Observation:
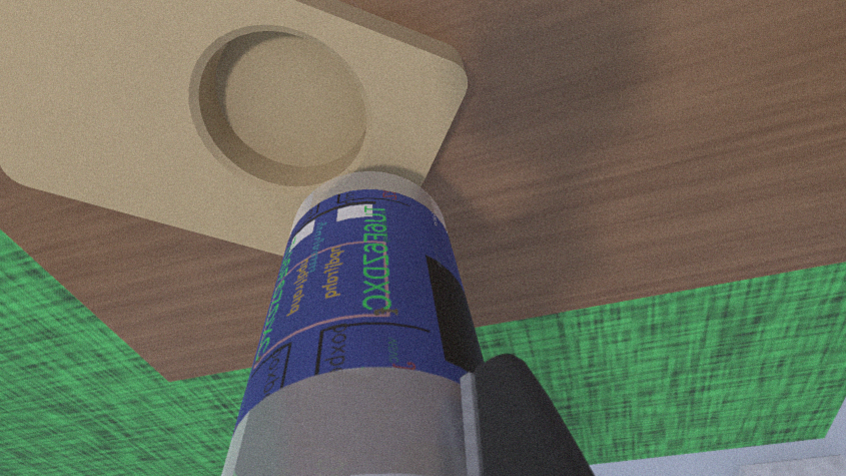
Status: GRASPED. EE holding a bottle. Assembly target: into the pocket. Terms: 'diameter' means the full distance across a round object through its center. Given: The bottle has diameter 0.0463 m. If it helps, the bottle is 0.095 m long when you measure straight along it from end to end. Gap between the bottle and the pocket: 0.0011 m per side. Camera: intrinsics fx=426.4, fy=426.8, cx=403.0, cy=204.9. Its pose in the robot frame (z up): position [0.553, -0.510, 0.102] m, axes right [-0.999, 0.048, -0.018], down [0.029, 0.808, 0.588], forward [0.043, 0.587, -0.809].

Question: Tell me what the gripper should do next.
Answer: Tilt the bottle's rear end 3 degrees left and 7 degrees to the far side, pivoting on its leading end. Shift the bottle 34 mm left and 21 mm to the near side. Then push it straight in.
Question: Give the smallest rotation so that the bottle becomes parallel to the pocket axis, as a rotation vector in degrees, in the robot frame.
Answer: [-5, 5, 0]
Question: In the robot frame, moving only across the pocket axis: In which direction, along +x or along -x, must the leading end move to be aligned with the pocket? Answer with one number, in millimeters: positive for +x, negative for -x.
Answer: 24
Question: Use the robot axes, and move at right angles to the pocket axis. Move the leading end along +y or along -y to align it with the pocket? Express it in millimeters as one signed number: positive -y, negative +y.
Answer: 33
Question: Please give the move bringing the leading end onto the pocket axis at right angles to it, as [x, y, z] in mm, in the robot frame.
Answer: [23.6, -32.9, 0.0]
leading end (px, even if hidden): [370, 236]
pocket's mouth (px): [282, 120]
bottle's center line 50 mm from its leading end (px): [370, 375]
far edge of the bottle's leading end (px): [351, 287]
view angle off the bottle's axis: 34 degrees
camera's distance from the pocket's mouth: 13.1 cm
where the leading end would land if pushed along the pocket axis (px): [373, 209]
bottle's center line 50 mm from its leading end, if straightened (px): [350, 389]
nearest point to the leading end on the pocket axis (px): [269, 143]
